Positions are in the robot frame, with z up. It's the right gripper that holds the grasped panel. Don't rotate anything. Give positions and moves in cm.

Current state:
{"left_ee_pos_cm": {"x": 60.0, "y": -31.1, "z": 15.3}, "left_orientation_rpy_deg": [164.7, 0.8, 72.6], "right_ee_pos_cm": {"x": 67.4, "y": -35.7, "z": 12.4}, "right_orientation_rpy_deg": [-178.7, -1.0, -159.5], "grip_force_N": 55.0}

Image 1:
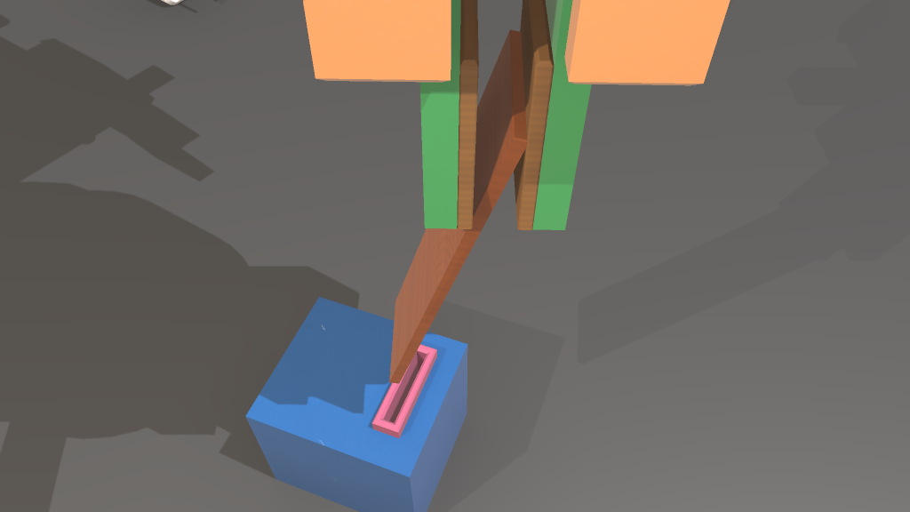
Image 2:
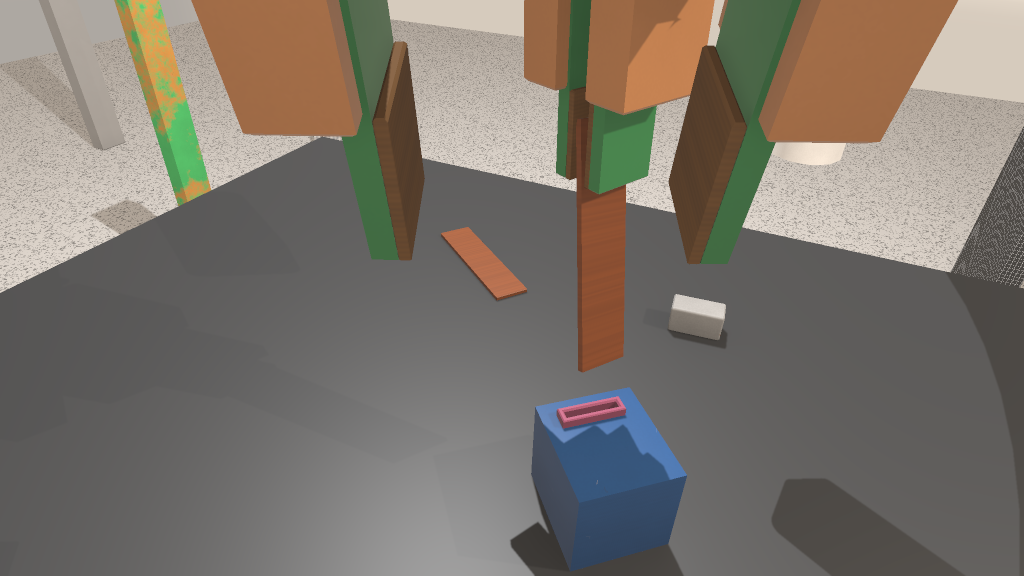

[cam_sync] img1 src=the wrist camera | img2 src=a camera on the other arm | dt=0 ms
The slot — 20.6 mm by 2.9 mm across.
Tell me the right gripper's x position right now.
67.4

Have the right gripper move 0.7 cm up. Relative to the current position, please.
{"x": 0.0, "y": 0.0, "z": 0.7}

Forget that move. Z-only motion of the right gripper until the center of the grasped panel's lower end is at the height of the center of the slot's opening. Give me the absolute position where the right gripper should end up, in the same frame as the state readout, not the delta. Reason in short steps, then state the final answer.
Now at {"x": 67.4, "y": -35.7, "z": 12.4}
Move by {"x": 0.0, "y": 0.0, "z": -2.1}
x: 67.4 + 0.0 = 67.4
y: -35.7 + 0.0 = -35.7
z: 12.4 - 2.1 = 10.3
So: {"x": 67.4, "y": -35.7, "z": 10.3}
